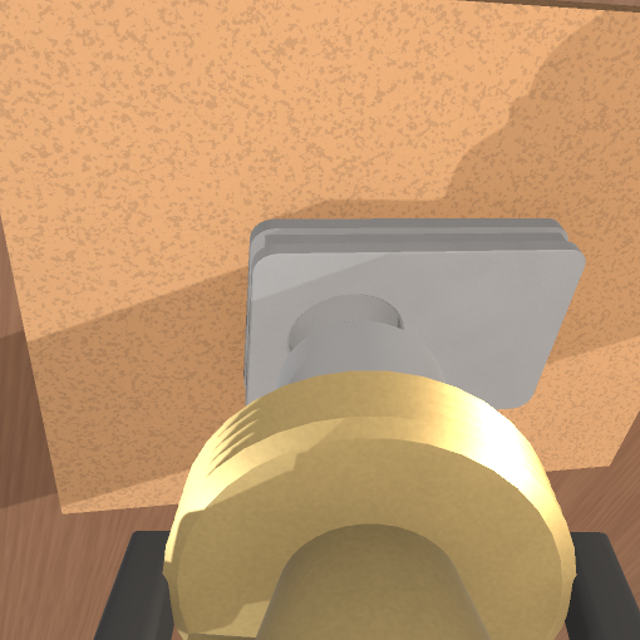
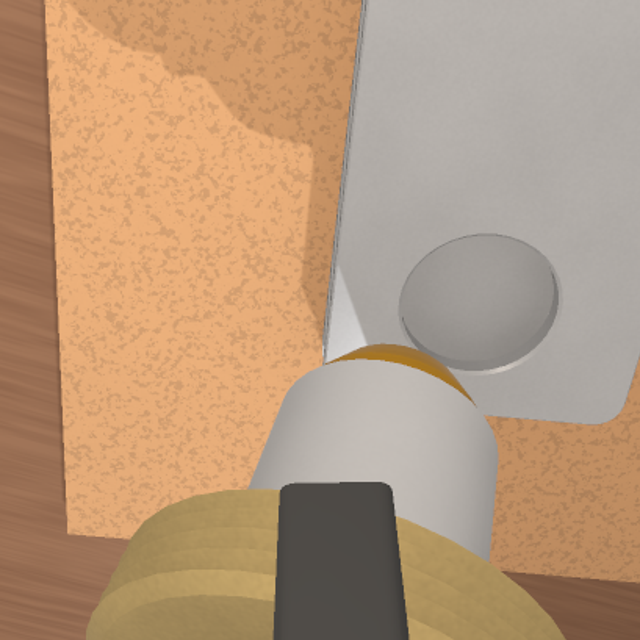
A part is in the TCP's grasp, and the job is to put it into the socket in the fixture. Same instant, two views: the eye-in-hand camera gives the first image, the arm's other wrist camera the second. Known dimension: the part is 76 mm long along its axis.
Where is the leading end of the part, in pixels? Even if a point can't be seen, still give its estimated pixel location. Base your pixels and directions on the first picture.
(359, 365)

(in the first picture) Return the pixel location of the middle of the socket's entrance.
(346, 339)

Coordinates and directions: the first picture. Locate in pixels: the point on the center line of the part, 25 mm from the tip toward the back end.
(362, 444)

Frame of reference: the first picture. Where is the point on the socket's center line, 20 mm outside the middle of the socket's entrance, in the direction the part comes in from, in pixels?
(360, 399)

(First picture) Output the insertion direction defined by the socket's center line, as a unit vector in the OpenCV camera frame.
[-0.16, -0.54, 0.83]

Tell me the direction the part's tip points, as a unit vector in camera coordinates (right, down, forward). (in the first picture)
[0.00, -0.32, 0.95]

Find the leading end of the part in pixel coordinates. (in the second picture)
(396, 394)

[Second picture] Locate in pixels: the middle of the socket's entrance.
(480, 307)

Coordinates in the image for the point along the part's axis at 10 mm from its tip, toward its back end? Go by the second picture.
(385, 439)

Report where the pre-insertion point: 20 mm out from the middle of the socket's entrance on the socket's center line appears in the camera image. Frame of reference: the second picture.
(500, 366)

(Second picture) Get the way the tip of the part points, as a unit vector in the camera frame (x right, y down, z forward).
[0.27, -0.54, 0.80]

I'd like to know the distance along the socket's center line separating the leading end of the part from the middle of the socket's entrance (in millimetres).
25.7

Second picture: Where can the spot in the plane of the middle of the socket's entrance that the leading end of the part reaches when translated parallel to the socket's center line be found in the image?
(385, 315)

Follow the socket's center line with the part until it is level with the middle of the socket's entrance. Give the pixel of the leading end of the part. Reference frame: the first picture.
(340, 288)

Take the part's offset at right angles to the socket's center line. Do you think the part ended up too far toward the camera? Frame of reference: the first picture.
Yes

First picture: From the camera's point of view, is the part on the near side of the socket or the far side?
The near side.

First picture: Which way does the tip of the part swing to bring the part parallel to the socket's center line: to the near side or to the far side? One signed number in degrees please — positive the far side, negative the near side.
-16

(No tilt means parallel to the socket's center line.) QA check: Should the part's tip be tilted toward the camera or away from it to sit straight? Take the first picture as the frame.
The tip should be tilted 16° toward the camera.

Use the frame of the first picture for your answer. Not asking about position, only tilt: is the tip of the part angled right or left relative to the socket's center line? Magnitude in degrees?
7° right

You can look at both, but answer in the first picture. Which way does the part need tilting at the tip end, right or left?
Left

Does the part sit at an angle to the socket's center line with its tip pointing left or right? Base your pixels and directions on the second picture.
right
